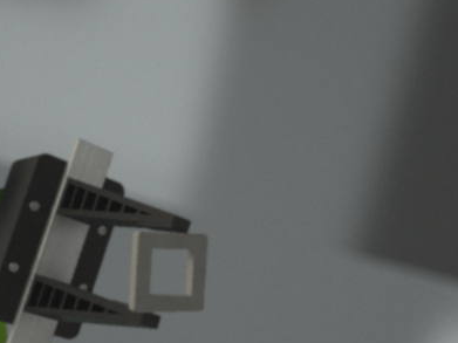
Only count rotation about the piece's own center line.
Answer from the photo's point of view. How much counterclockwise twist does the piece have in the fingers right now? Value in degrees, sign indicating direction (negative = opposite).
+16.5
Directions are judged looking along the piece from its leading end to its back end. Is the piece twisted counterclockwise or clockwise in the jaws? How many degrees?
Counterclockwise, 16.5 deg
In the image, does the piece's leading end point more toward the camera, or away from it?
Toward
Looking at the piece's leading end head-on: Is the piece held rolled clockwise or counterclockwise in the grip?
Counterclockwise
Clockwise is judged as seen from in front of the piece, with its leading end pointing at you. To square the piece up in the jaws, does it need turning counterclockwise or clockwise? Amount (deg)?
Clockwise, 16.5 deg
